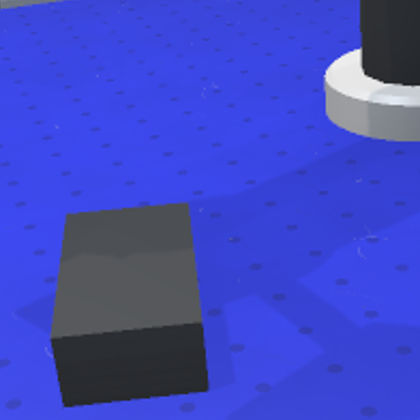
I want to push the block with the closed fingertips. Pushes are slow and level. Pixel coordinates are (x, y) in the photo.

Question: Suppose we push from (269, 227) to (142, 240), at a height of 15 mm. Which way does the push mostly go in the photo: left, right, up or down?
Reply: left

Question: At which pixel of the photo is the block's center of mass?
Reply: (131, 295)

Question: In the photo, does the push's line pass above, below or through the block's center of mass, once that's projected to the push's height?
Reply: Above it

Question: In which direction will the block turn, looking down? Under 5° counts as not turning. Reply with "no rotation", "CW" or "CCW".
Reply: CCW
